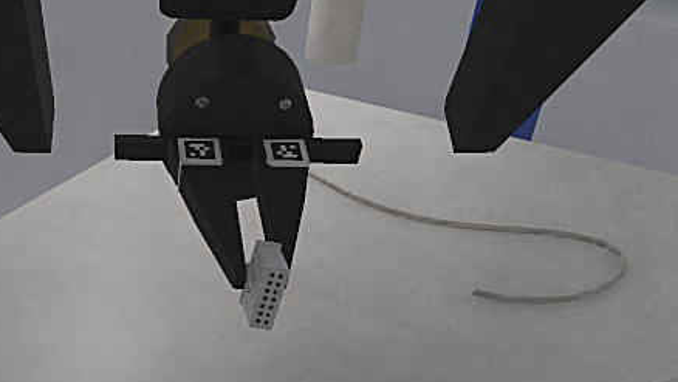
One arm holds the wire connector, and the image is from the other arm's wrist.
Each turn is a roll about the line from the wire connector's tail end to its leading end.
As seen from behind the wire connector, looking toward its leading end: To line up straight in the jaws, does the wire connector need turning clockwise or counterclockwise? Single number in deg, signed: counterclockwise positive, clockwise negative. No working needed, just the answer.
-10

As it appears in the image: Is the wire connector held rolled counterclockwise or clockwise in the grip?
Clockwise

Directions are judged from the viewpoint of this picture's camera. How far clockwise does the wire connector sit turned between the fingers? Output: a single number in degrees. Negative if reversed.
10

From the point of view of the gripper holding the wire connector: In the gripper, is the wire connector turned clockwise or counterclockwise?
Counterclockwise
